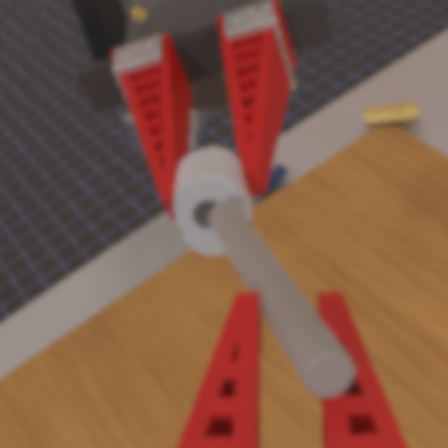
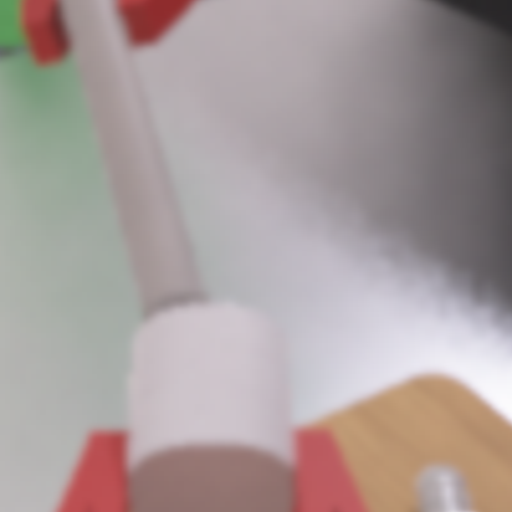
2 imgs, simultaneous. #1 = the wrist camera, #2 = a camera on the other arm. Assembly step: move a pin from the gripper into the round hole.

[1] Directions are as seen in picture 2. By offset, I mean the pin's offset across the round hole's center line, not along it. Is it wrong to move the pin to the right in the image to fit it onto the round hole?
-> No
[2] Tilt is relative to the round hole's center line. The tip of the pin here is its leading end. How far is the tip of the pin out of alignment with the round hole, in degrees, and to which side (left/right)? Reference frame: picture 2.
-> 14 degrees, right
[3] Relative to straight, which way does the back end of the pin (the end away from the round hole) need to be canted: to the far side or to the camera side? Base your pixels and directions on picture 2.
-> Far side
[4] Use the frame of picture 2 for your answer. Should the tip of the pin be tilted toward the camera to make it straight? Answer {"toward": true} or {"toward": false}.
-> {"toward": true}
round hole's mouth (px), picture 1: (208, 214)
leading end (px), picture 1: (224, 216)
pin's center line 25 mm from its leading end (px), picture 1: (248, 253)
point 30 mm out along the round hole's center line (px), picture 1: (206, 280)
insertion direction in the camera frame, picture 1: [-0.08, -0.48, 0.88]
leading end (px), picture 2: (177, 313)
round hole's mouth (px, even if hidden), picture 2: (216, 356)
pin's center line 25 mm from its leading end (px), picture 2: (132, 157)
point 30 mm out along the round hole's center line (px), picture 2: (214, 174)
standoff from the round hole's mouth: 5.6 mm
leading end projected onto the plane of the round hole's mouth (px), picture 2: (177, 351)
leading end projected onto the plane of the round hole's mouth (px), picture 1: (224, 205)
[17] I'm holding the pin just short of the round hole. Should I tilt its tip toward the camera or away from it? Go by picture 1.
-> Toward the camera.
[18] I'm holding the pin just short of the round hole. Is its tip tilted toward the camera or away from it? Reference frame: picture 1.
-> Away from the camera.
